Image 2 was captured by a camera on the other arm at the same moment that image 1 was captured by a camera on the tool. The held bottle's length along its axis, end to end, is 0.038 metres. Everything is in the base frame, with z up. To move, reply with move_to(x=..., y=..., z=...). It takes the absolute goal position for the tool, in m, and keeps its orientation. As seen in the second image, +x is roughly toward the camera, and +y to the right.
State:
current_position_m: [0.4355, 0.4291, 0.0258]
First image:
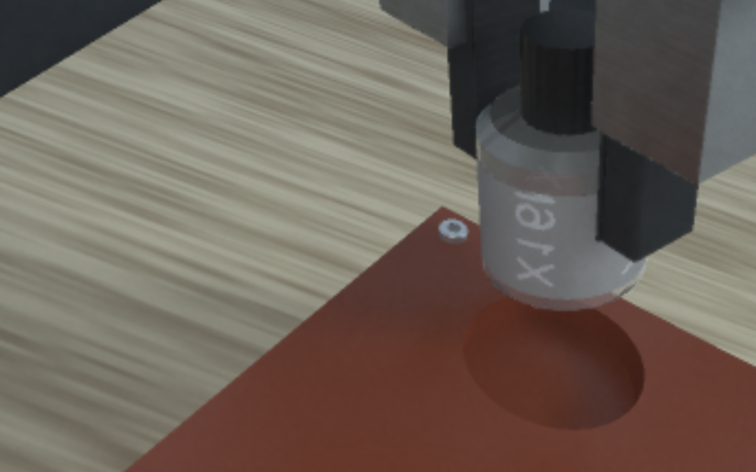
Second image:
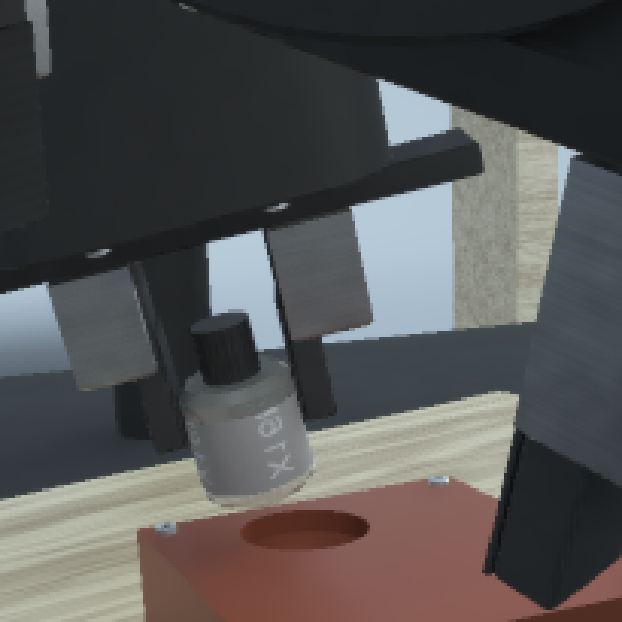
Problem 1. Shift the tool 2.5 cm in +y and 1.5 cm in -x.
move_to(x=0.4205, y=0.4541, z=0.0258)
